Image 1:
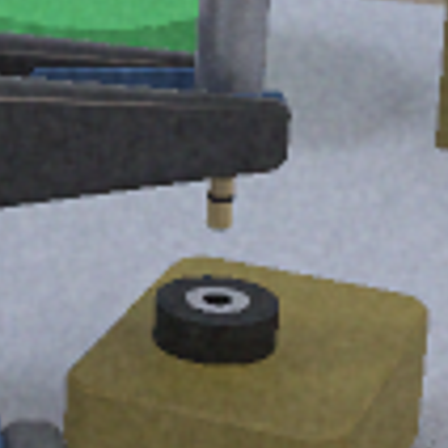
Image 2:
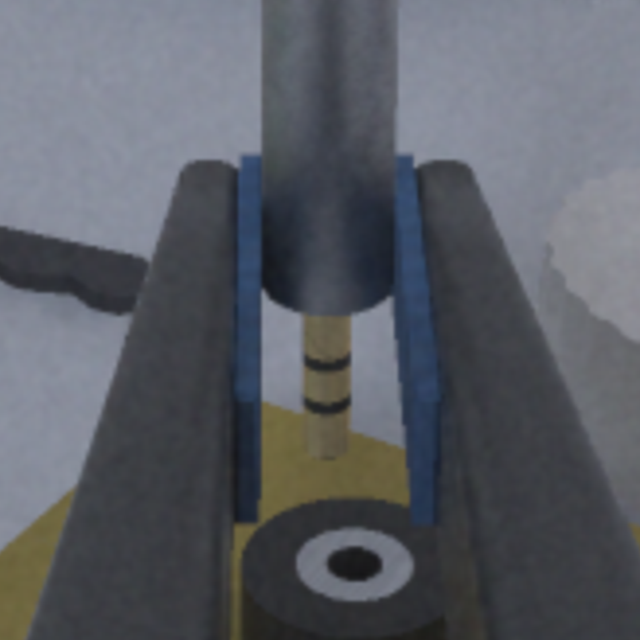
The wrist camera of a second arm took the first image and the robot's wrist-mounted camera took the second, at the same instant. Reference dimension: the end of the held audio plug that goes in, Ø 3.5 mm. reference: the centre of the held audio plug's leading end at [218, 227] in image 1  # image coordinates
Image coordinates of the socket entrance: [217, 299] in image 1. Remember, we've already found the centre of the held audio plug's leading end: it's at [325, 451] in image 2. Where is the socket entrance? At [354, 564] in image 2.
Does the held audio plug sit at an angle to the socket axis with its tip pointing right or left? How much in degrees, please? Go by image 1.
0 degrees

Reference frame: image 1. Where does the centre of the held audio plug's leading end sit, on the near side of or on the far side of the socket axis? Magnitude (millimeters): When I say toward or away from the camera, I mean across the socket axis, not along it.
far side, 2.1 mm

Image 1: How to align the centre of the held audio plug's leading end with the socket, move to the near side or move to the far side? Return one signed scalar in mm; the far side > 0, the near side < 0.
-2.1

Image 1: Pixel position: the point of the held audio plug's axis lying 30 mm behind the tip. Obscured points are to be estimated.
[233, 17]

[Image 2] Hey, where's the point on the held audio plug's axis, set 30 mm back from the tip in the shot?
[329, 77]

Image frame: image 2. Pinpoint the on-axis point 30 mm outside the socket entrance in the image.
[359, 205]

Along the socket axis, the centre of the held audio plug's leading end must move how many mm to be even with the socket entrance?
9.8 mm

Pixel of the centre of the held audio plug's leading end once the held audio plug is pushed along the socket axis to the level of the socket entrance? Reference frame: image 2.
[324, 564]

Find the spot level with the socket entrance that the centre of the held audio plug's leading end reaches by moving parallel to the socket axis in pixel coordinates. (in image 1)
[213, 293]

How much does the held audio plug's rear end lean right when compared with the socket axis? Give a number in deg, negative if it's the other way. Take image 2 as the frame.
0
